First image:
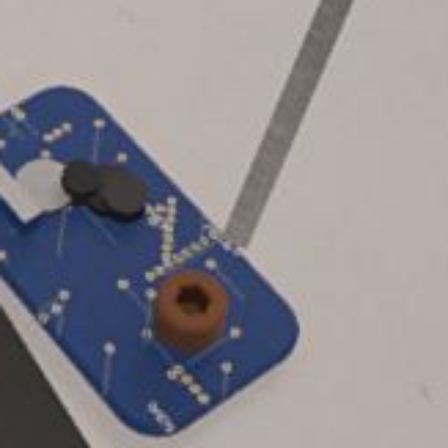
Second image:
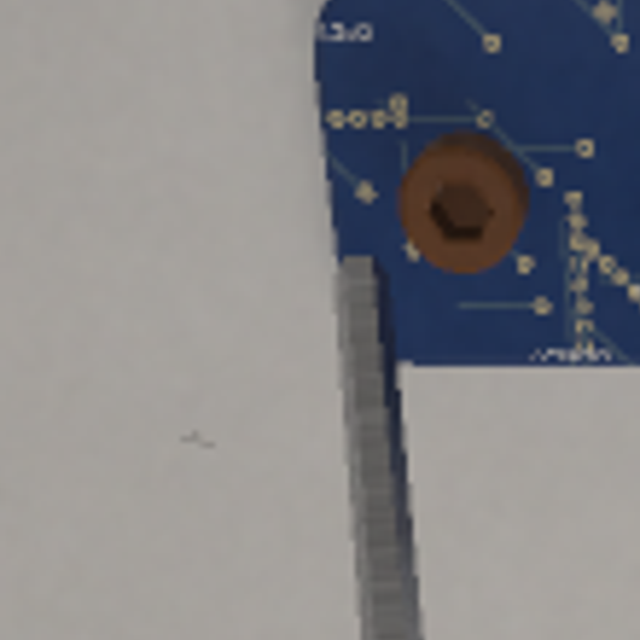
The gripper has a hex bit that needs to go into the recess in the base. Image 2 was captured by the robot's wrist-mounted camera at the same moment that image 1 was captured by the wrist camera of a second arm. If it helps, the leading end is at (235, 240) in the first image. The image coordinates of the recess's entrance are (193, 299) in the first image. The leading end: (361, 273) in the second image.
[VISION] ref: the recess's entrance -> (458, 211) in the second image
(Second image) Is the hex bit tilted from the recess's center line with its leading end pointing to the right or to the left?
left
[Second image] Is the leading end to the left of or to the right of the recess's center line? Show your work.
Leading end at (361, 273), recess at (458, 211)
Gap along the axis ≈ 16.7 mm
Pushed straight in, it lands at (407, 208)
Its miss has a component of 50.6 px to the left
Scale that way ≈ 15.58 px/mm
Offset = 50.6 / 15.58 = 3.2 mm
So: left
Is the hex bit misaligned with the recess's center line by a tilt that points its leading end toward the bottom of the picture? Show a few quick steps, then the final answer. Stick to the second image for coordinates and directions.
Leading end at (361, 273)
20 mm back along its center line: (381, 509)
If it were straight, that would be at (293, 367)
The difference has a component of 154.4 px toward the bottom of the picture
At about 18.66 px/mm, that's 154.4 / 18.66 = 8.3 mm
Its rear end leans asin(8.3 / 20) = 25° that way, so its leading end points toward the top of the picture
So: no
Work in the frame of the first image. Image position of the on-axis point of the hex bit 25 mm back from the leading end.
(324, 29)
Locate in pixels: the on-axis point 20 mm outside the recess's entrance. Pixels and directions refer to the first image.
(219, 199)
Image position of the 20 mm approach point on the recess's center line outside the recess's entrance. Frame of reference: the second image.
(407, 290)
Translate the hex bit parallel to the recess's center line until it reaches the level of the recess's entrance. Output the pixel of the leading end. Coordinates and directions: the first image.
(211, 322)
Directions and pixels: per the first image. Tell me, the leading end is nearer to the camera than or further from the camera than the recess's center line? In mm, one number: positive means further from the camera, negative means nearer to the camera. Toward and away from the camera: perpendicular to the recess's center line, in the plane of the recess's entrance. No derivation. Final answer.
-2.0
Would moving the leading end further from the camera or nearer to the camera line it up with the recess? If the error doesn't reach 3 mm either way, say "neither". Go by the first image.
neither
